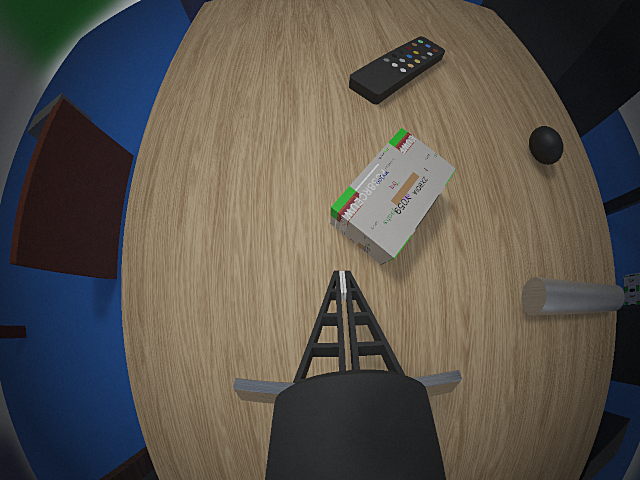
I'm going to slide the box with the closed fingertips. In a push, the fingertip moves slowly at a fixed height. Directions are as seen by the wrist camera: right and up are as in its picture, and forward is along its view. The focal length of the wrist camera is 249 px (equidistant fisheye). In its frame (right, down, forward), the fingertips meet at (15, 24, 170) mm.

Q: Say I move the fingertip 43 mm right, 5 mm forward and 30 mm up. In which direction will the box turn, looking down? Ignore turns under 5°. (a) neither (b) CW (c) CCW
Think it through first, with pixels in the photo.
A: The push goes from (341, 274) to (399, 232).
In the photo, it goes mostly right.
The center of mass is at (392, 196). Projected to the push's height, it's at (395, 193).
The push's line passes below the center of mass.
Pushing right, below the center of mass, turns it counterclockwise.
Answer: c
